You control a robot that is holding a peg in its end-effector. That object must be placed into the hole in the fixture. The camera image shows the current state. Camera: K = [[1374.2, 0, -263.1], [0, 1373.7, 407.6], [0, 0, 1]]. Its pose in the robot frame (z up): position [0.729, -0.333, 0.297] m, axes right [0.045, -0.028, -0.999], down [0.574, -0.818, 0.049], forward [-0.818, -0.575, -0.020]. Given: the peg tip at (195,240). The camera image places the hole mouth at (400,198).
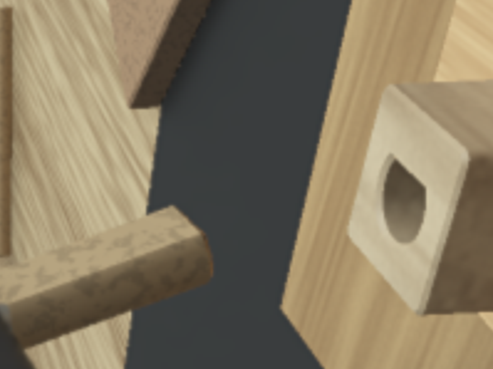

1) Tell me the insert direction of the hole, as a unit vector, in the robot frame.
[0.00, 0.00, -1.00]
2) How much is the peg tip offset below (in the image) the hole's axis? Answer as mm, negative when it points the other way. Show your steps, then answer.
Tip at (195,240), hole at (400,198)
Gap along the axis ≈ 19.4 mm
Pushed straight in, it lands at (409,230)
Its miss has a component of 31.8 px down in the image
Scale that way ≈ 11.12 px/mm
Offset = 31.8 / 11.12 = 2.9 mm
Final answer: 2.9
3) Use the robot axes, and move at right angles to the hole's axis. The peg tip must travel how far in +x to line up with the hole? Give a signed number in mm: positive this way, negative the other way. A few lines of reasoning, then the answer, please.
Move down in the image ≈ -2.9 mm, along [0.48, -0.88, 0.00]
Move away from the camera ≈ 1.7 mm, along [-0.88, -0.48, 0.00]
x: -2.9 × 0.48 + 1.7 × -0.88 = -2.9 mm
Final answer: -2.9
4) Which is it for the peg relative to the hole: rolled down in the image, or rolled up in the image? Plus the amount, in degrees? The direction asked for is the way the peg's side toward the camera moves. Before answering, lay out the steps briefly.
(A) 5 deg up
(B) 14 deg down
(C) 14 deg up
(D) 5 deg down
Across its tip, its midline runs from (189,209) to (201,270)
Matched to the hole, that would run from (190,210) to (200,268)
So it's rolled about 5° up in the image
Final answer: A
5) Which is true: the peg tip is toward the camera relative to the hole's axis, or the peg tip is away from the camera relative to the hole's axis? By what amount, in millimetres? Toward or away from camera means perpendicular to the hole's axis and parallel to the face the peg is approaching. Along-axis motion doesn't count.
toward, 1.7 mm
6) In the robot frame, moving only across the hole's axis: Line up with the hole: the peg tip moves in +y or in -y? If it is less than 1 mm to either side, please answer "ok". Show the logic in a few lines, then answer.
Move down in the image ≈ -2.9 mm, along [0.48, -0.88, 0.00]
Move away from the camera ≈ 1.7 mm, along [-0.88, -0.48, 0.00]
y: -2.9 × -0.88 + 1.7 × -0.48 = 1.7 mm
Final answer: +y
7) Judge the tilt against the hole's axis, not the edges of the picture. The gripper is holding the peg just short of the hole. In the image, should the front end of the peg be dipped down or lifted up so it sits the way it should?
down
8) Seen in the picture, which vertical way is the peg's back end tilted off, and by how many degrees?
Down, 18°
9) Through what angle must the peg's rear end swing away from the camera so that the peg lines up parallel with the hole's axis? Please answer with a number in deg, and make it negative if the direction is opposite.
-4
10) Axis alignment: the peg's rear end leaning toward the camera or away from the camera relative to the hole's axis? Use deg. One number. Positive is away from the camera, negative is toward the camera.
4
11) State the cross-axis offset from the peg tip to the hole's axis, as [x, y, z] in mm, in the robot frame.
[-2.9, 1.7, 0.0]
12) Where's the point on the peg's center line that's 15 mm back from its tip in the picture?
(36,298)
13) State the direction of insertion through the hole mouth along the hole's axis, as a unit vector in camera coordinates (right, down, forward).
[1.00, -0.05, 0.02]
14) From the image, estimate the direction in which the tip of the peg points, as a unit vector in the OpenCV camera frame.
[0.94, -0.34, -0.09]
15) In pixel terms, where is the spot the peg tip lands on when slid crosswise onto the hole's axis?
(188,208)
